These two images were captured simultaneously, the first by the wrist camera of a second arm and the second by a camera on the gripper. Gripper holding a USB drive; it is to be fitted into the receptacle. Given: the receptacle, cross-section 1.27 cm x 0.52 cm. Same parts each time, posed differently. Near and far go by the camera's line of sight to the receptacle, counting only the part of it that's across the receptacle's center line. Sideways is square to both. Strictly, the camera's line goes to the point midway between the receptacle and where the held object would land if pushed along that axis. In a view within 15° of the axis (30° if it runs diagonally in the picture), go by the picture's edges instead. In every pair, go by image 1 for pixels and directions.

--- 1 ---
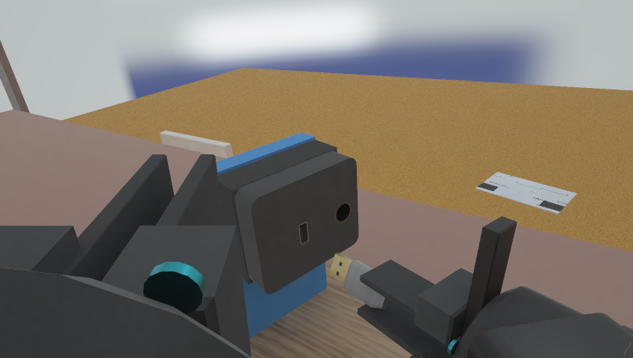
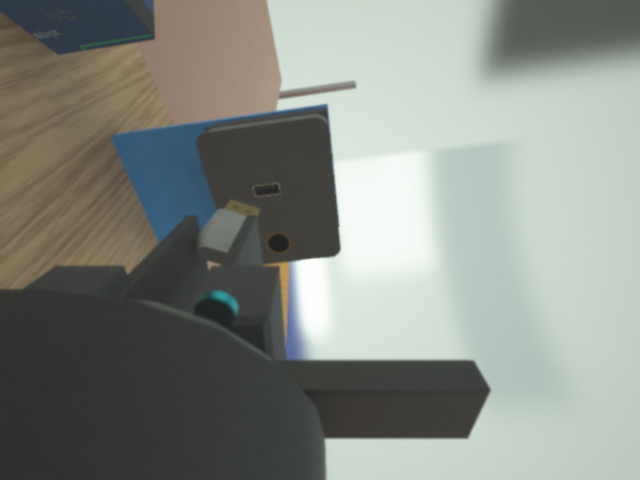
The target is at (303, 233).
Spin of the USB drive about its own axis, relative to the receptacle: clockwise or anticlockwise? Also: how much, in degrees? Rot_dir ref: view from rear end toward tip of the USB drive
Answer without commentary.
27.1 deg clockwise
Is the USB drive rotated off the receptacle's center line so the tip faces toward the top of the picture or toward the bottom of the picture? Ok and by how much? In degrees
0.0 deg
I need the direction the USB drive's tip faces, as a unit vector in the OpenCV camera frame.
[-0.65, -0.29, 0.70]

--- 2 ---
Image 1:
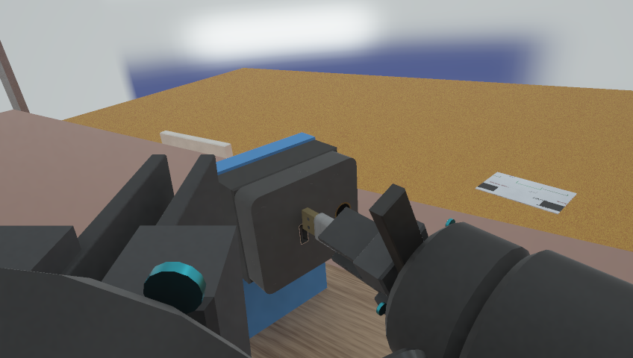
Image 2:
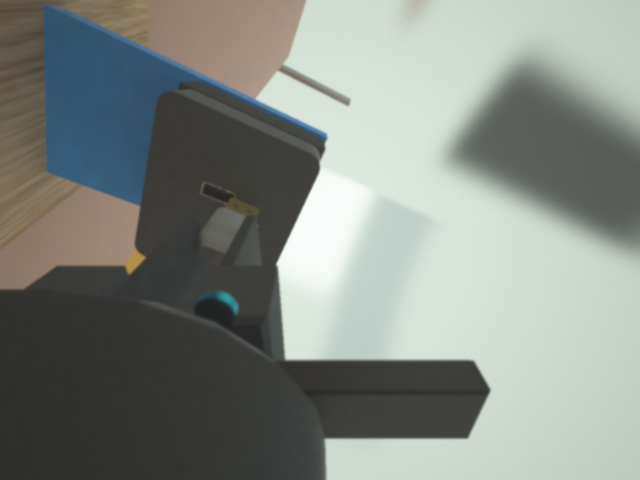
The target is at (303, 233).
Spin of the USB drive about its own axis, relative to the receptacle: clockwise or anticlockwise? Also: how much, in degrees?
1.9 deg clockwise
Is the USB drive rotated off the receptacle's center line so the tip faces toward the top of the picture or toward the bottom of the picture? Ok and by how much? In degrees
0.0 deg
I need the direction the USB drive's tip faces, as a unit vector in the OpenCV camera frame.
[-0.65, -0.29, 0.70]

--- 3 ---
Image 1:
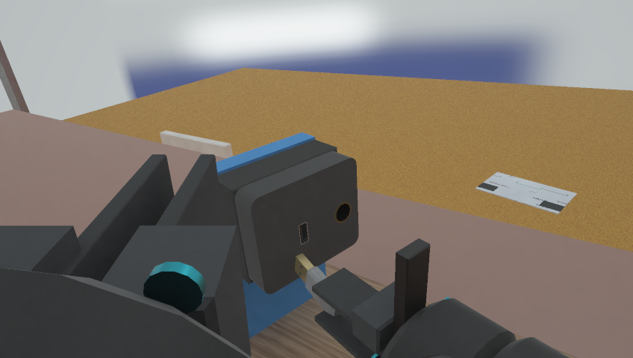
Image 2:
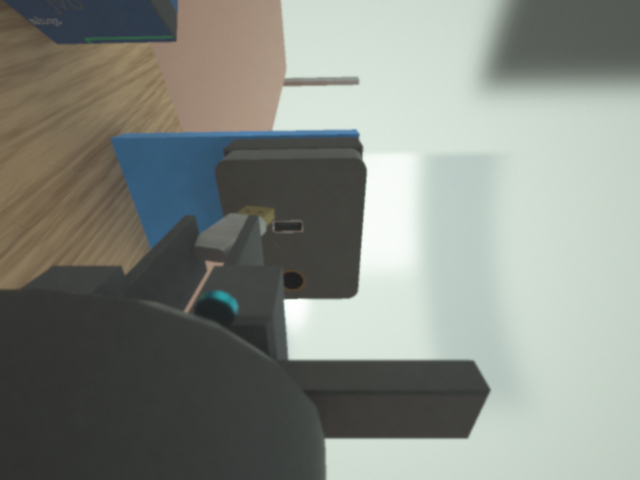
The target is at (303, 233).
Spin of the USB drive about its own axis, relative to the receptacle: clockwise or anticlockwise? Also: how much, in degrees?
1.0 deg clockwise
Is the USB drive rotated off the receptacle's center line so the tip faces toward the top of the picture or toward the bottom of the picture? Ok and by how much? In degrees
12.2 deg up
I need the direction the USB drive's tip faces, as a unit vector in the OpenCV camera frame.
[-0.58, -0.53, 0.61]
